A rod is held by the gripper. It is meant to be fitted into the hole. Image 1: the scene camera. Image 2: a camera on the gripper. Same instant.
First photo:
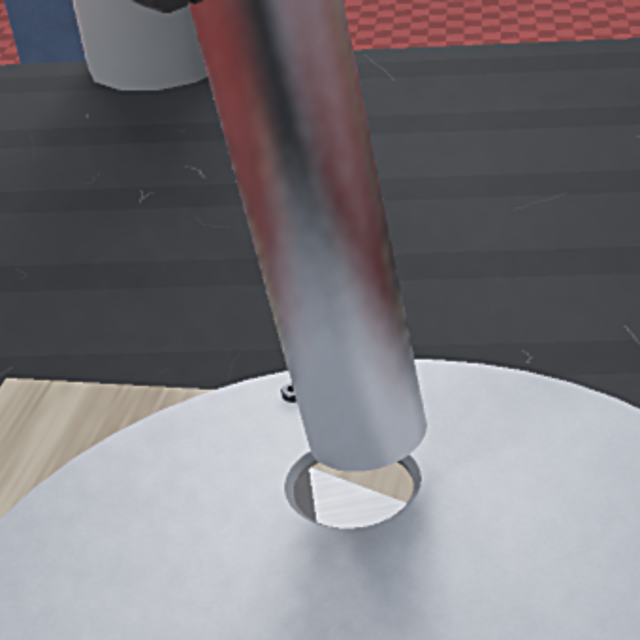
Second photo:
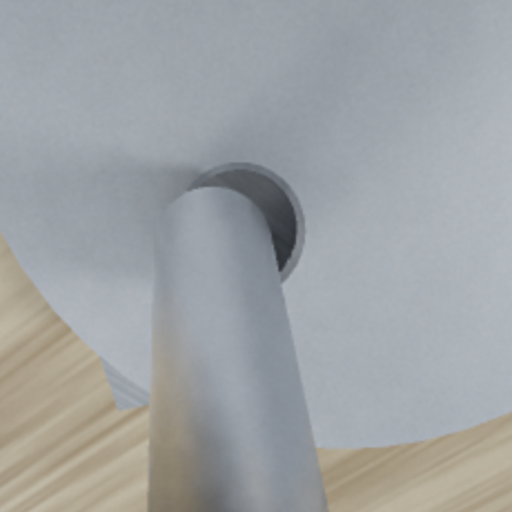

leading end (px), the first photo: (367, 433)
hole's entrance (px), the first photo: (352, 481)
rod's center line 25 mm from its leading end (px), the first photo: (337, 305)
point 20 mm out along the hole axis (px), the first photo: (342, 386)
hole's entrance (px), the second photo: (239, 234)
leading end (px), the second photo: (212, 248)
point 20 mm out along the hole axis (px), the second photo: (240, 271)
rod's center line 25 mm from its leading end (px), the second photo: (219, 317)
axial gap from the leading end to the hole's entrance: 7.5 mm
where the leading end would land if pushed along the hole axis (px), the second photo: (213, 235)
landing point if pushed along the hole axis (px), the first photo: (371, 467)
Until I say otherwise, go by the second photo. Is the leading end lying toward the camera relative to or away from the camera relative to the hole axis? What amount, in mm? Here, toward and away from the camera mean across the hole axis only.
0.3 mm away
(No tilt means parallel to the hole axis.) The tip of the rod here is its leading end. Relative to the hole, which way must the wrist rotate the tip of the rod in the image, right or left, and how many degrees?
Right, 3 degrees
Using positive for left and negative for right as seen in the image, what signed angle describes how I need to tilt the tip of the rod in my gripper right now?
-3°
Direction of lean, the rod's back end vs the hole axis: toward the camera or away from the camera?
away
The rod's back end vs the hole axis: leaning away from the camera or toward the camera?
away
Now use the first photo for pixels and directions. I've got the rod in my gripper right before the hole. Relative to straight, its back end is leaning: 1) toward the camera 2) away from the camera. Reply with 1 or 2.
2
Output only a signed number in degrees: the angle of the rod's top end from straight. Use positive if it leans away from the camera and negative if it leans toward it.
2
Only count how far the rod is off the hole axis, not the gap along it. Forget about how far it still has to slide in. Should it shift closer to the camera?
Yes
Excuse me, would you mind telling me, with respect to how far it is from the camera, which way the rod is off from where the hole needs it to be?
Too far from the camera
